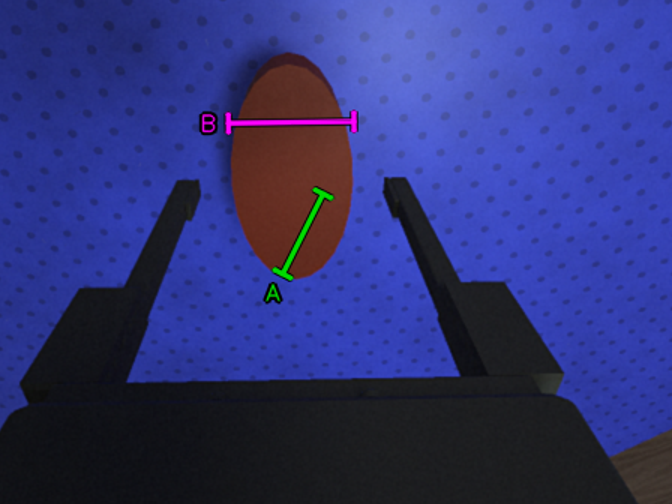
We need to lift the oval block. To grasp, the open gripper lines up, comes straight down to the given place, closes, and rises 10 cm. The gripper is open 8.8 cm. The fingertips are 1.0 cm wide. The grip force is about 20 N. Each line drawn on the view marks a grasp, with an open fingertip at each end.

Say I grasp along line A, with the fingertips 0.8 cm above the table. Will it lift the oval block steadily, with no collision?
No
